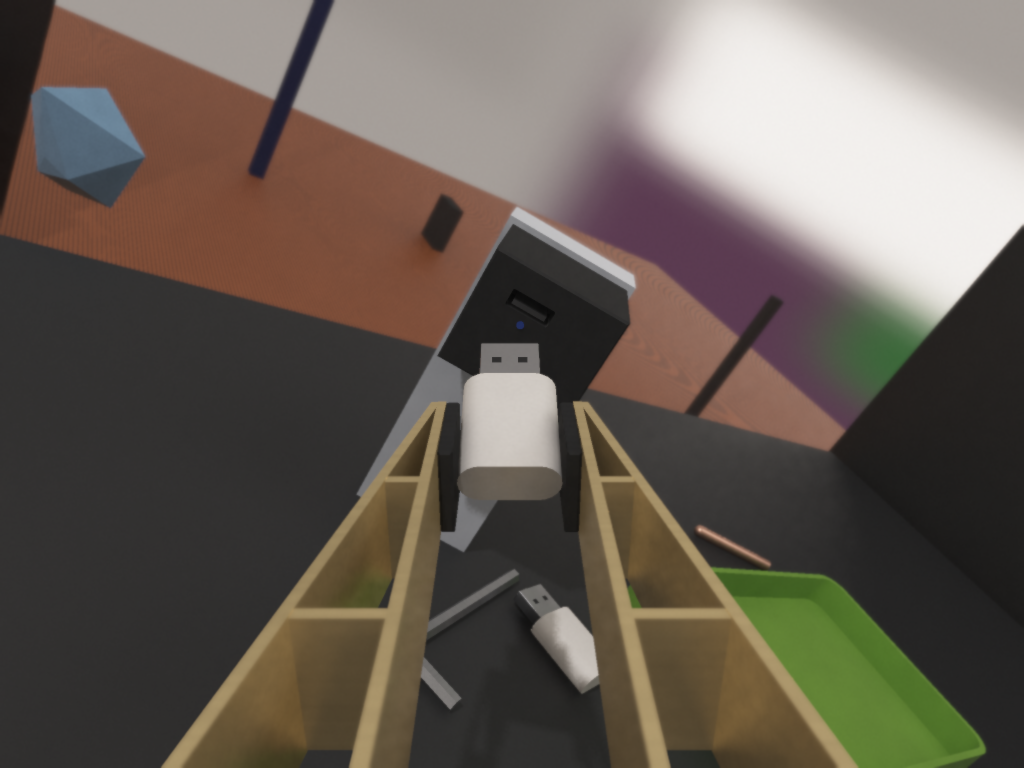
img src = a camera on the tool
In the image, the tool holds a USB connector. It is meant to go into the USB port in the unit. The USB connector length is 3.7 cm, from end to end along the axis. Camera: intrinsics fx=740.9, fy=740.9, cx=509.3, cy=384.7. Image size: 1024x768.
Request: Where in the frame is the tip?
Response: [509, 351]

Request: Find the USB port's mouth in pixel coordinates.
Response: [530, 308]

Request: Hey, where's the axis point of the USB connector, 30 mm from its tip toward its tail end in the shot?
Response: [509, 454]

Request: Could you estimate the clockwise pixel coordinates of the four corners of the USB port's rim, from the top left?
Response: [513, 288], [555, 312], [546, 328], [504, 304]

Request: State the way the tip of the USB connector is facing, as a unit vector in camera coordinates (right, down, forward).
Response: [0.00, -0.65, 0.76]

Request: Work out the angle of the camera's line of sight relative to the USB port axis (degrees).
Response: 17°

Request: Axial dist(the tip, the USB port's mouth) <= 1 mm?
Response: no

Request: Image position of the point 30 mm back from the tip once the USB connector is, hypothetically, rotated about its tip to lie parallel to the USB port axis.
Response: [489, 408]

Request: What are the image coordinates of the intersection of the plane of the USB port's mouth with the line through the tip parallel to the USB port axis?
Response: [526, 303]

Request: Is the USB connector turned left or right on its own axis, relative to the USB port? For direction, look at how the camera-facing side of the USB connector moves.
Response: left

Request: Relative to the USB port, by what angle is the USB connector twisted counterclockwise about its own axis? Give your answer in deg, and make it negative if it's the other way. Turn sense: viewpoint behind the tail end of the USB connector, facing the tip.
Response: 28

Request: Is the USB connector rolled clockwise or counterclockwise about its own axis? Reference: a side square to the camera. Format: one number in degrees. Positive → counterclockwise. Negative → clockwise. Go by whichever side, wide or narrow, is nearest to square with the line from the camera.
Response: 0

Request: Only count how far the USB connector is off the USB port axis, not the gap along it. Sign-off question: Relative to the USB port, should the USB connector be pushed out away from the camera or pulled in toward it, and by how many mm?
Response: Out away from the camera, 0.8 mm

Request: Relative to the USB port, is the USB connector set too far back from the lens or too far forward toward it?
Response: Too far forward toward the lens, 0.8 mm.

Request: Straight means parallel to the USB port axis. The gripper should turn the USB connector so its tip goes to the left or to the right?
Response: So the tip goes to the right.

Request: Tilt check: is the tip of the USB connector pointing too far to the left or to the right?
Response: left

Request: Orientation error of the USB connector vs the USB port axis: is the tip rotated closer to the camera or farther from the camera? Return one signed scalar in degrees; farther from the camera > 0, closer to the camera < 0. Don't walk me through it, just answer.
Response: -16

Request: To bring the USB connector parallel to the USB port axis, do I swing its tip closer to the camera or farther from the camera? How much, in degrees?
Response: farther, 16°
